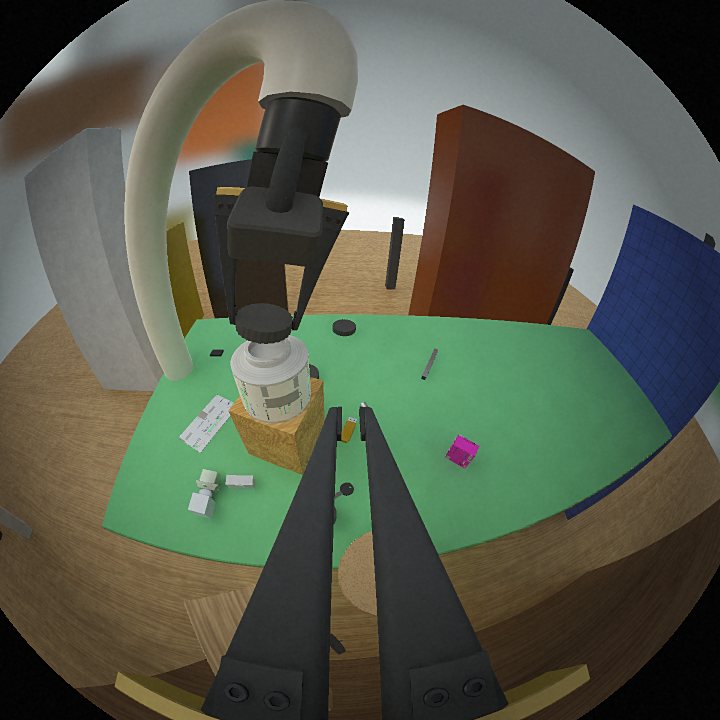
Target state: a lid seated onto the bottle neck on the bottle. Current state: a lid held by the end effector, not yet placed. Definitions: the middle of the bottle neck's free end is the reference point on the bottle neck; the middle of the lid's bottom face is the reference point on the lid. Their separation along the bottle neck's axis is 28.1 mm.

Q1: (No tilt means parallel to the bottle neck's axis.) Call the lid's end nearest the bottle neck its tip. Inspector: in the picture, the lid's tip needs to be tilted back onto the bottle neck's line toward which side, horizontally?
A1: Right

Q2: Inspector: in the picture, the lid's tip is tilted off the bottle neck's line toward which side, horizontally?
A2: Left

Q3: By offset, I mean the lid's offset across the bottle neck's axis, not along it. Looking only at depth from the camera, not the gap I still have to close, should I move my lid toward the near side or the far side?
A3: Toward the far side.

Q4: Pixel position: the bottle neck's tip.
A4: (266, 345)

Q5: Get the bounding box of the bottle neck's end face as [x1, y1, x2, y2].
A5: [244, 332, 289, 360]

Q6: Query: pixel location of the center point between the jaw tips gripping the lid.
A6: (263, 326)

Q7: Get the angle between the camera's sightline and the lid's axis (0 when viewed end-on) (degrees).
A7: 58

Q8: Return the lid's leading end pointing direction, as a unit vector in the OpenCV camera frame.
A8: [-0.25, 0.76, 0.59]

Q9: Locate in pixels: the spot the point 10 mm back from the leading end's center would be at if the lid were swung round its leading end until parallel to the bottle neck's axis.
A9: (262, 318)

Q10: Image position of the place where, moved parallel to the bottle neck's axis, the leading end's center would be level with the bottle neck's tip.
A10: (267, 349)
